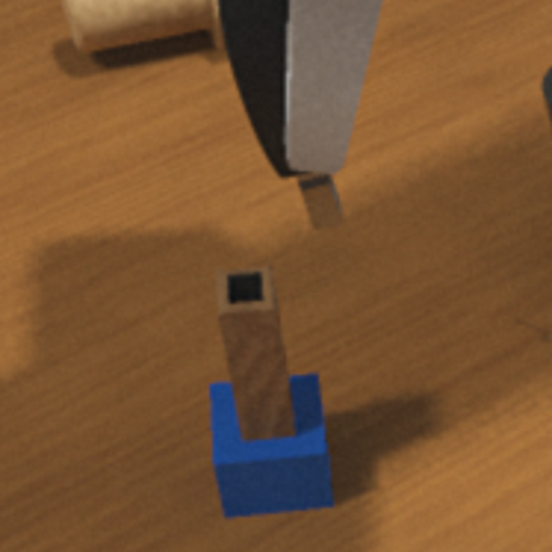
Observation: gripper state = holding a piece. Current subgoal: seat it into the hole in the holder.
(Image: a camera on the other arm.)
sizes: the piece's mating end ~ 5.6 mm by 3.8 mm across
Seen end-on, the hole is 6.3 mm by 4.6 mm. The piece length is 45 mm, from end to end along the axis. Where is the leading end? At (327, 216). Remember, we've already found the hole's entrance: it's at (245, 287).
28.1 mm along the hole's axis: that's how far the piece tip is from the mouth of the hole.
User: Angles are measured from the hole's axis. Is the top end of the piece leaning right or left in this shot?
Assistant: Left.
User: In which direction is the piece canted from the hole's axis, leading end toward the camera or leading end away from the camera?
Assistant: toward
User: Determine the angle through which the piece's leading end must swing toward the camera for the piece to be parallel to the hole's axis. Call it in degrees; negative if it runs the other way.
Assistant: -5
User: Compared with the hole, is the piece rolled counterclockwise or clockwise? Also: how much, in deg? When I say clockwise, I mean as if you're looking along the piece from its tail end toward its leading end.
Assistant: Hard to tell from this view: probably between 14° clockwise and 15° counterclockwise. A closer look or another angle would help.
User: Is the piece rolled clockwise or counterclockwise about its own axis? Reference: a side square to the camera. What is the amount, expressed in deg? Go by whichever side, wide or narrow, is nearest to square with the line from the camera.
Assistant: Unclear from this view: probably between 12° clockwise and 17° counterclockwise. A closer look or another angle would help.
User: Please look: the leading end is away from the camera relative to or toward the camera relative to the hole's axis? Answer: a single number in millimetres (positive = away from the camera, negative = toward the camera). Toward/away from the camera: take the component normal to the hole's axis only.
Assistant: -24.4
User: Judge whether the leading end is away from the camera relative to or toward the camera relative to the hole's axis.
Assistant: toward
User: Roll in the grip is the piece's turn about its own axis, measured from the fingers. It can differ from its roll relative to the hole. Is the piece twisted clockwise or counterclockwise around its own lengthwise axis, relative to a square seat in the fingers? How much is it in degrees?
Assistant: Can't tell exactly from this view: somewhere between 7° clockwise and 23° counterclockwise. I'd look again from closer, or from another side.
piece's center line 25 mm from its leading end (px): (266, 33)
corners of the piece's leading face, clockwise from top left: (311, 208), (340, 201), (343, 224), (314, 231)
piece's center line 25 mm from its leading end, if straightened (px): (305, 35)
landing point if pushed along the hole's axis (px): (347, 386)
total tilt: 11°
